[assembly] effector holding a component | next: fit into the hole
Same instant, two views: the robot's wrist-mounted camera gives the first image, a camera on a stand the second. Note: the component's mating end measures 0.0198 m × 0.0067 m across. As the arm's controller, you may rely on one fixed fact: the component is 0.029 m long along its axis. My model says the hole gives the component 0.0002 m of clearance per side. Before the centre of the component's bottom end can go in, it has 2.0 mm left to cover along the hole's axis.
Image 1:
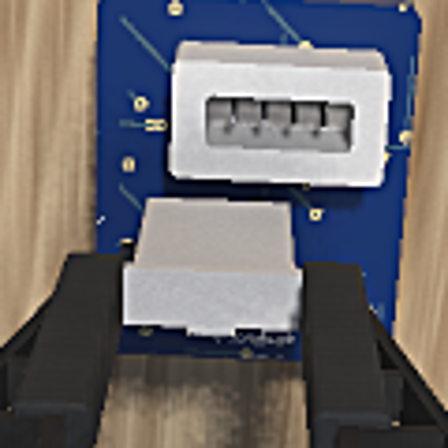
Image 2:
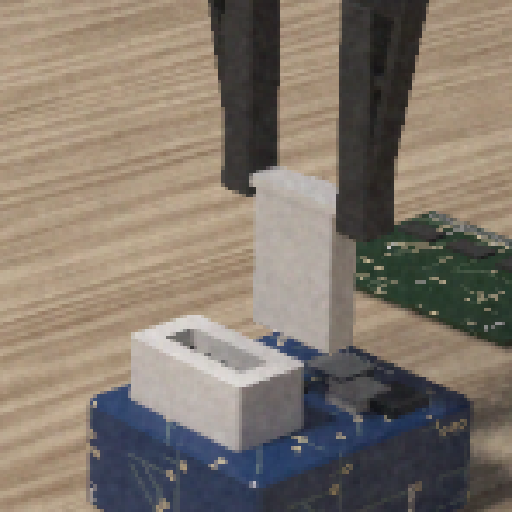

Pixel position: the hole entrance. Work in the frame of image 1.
[279, 124]
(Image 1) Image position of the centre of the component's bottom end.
[217, 222]
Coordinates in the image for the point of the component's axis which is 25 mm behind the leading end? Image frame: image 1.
[213, 288]
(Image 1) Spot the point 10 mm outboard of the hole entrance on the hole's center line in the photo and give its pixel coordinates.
[280, 145]
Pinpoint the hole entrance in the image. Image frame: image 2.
[216, 349]
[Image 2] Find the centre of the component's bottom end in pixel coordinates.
[302, 333]
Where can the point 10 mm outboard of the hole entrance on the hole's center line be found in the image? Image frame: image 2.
[217, 298]
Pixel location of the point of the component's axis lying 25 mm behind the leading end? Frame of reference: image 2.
[305, 205]
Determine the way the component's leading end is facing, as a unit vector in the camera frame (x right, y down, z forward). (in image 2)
[0.01, 0.96, 0.29]
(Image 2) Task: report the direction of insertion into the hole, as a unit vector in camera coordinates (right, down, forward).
[0.01, 0.96, 0.29]
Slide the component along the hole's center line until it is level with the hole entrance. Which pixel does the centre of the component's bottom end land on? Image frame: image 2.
[301, 343]
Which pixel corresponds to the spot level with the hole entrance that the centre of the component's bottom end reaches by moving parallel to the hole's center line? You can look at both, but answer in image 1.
[218, 217]
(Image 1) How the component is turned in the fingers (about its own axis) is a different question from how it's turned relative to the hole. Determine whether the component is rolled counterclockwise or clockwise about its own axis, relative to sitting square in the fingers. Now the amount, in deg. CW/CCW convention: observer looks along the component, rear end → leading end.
0°
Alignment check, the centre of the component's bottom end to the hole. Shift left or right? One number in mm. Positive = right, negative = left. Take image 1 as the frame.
8.2
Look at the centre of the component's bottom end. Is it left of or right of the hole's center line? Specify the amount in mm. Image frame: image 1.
Left, 8.2 mm
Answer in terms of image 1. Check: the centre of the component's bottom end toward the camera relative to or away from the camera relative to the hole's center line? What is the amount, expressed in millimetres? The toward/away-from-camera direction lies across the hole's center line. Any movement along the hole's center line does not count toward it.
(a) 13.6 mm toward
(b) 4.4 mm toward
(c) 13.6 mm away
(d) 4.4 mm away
c
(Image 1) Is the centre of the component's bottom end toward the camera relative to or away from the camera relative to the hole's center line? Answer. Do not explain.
Away
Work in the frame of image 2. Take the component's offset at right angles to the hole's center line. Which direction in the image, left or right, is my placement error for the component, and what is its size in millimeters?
Right, 15.4 mm
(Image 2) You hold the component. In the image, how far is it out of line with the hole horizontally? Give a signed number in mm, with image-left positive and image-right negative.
-15.4 mm
